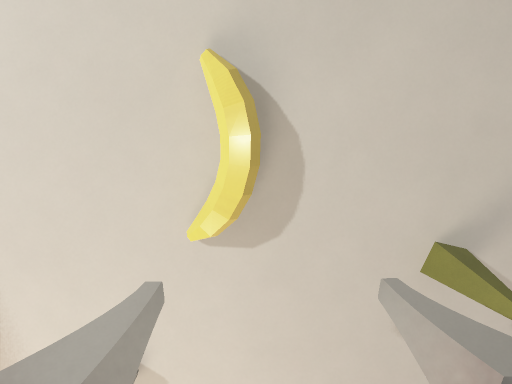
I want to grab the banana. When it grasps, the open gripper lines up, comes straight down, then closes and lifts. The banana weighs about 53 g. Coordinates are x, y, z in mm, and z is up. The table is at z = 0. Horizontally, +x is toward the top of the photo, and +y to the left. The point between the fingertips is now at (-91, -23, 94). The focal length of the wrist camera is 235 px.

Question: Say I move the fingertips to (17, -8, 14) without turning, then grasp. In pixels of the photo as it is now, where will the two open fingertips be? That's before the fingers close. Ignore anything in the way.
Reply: (165, 54) and (312, 57)

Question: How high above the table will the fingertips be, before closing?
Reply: 14 mm

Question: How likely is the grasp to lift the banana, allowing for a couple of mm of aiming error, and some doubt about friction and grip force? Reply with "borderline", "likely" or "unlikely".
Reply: unlikely
